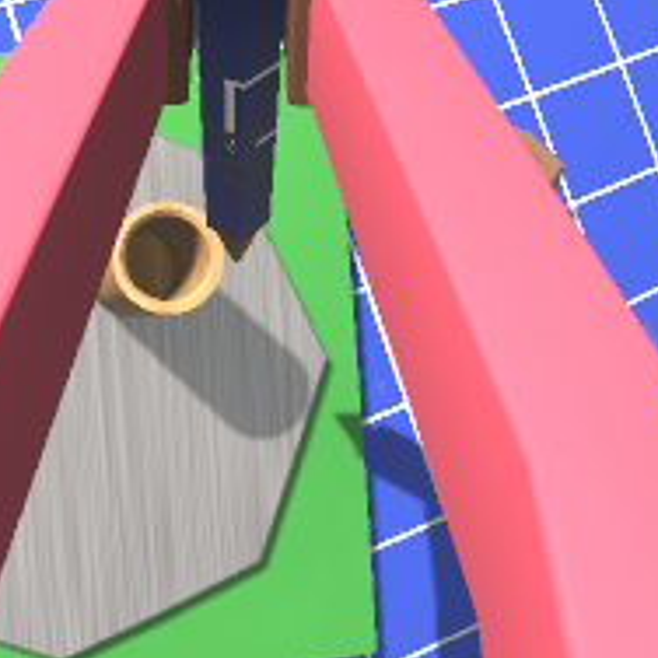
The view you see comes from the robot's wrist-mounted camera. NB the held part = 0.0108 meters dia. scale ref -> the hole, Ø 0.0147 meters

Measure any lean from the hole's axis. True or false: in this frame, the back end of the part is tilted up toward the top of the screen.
True
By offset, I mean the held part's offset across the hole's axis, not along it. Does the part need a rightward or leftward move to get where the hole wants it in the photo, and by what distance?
Leftward, 11 mm
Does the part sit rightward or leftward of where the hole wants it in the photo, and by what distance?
Rightward, 11 mm
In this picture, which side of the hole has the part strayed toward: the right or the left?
It has strayed toward the right.
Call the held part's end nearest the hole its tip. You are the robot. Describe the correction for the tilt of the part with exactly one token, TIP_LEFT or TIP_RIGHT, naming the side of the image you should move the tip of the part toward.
TIP_LEFT
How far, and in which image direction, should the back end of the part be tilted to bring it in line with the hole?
12° to the right
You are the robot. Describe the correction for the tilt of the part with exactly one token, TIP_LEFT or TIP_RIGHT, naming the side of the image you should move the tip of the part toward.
TIP_LEFT
